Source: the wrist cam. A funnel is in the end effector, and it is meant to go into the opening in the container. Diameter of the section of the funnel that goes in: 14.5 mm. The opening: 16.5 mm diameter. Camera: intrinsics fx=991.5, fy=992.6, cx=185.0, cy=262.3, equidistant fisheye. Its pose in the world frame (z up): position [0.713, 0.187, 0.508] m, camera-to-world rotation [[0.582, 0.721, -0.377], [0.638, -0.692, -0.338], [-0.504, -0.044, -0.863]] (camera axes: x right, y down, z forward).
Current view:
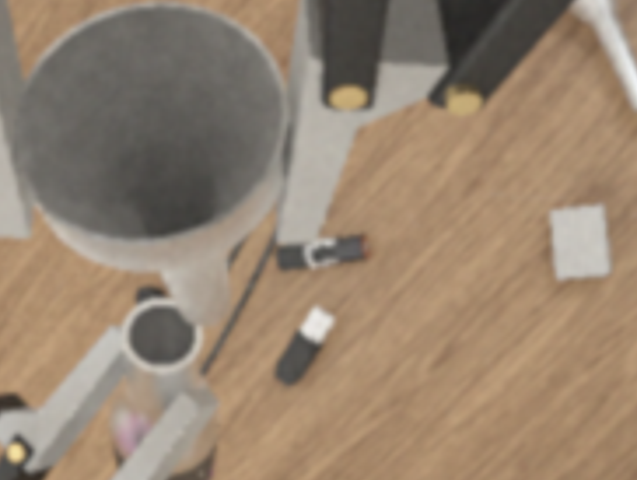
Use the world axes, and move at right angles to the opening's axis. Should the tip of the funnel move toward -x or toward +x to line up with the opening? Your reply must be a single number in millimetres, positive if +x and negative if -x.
-7.0

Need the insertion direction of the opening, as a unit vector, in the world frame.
[0.00, -0.63, -0.78]

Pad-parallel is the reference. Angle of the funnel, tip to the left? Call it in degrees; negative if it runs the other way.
-7

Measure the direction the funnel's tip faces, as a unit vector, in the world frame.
[-0.01, -0.49, -0.87]

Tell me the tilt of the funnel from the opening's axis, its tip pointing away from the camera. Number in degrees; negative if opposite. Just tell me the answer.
+7

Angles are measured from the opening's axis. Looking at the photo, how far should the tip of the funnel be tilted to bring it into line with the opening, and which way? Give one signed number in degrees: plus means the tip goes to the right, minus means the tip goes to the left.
-7°

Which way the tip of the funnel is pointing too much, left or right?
It points too much to the right.
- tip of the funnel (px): (205, 301)
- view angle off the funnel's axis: 20 degrees
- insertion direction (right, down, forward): [-0.01, 0.47, 0.88]
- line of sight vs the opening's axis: 24 degrees
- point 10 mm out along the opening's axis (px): (161, 317)
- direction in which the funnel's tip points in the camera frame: [0.12, 0.37, 0.92]
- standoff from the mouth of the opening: 22.0 mm
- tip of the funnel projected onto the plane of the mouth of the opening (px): (202, 341)
